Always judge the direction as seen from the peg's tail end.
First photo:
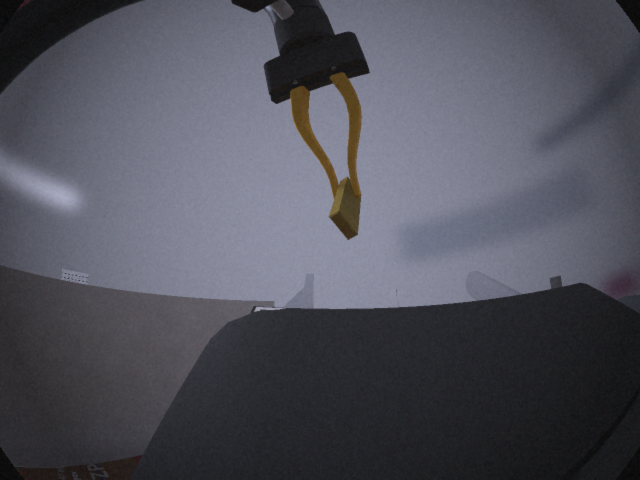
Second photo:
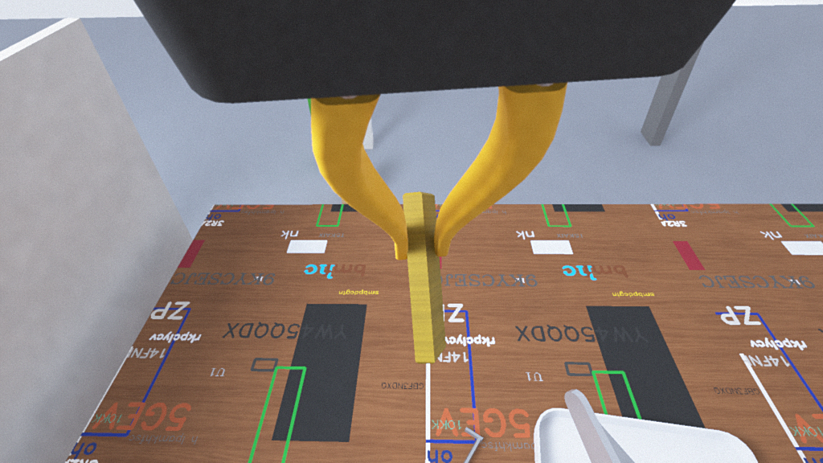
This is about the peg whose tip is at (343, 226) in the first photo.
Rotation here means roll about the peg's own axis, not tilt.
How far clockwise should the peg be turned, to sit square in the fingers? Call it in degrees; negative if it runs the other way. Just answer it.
-19.8
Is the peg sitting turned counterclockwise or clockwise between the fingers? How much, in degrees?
19.8 degrees clockwise
